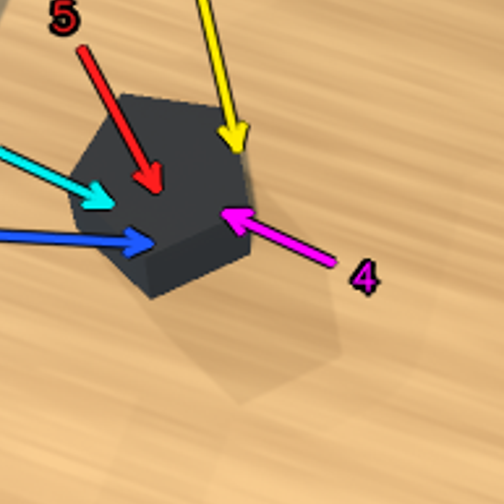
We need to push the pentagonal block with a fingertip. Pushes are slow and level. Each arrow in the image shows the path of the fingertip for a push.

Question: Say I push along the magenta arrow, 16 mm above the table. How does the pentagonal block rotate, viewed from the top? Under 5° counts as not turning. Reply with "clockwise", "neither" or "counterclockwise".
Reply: neither
